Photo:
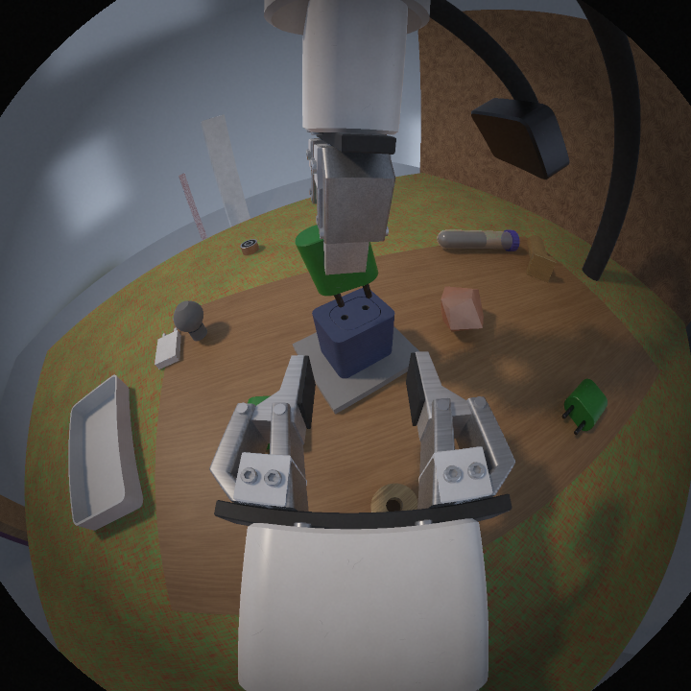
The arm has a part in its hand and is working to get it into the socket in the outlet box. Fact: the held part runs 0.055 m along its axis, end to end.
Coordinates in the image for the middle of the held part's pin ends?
[355, 301]
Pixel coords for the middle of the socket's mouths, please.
[355, 312]
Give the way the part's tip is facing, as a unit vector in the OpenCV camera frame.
[0.27, 0.59, 0.76]
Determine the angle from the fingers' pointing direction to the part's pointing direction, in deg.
18 degrees
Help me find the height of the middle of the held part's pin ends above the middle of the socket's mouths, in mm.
25 mm
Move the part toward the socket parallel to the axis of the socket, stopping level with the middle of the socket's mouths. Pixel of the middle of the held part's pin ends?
[357, 327]
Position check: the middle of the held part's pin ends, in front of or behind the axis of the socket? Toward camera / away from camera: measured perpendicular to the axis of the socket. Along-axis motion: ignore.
In front
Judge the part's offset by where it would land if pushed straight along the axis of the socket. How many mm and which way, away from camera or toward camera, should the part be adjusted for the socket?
16 mm away from the camera.
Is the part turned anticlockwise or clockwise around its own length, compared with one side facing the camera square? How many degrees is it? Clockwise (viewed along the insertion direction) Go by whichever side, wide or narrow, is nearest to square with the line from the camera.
Clockwise, 2 degrees
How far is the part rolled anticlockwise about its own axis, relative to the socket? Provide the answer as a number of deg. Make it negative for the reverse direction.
-22
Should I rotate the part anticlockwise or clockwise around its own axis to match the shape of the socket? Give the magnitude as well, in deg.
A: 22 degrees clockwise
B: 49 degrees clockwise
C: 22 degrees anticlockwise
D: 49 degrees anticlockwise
C
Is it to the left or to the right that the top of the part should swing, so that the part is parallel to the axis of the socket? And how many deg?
Right, 12 degrees
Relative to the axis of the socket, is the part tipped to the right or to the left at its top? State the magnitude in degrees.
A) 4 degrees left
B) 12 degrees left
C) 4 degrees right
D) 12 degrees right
B
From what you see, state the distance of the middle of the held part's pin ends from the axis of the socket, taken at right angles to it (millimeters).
16 mm
